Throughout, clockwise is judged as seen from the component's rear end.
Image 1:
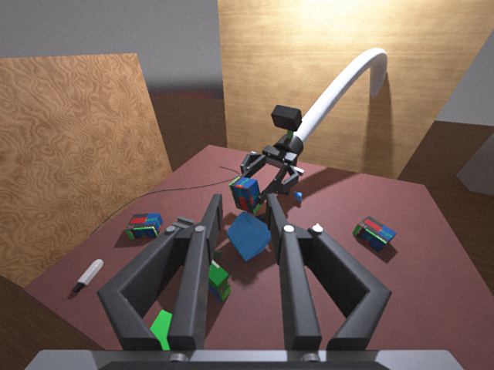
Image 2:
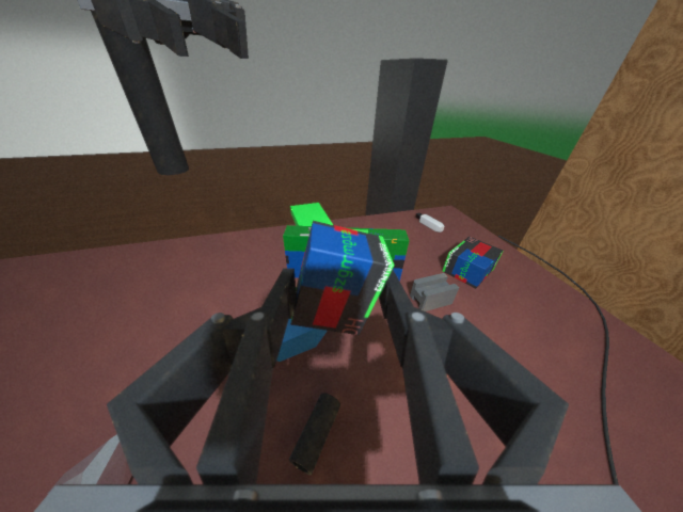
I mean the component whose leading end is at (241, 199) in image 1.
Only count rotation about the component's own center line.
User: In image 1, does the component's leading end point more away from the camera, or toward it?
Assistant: Toward

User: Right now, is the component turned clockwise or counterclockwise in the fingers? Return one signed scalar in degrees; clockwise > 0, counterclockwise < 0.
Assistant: 15.8

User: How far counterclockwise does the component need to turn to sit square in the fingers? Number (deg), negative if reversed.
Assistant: 15.8
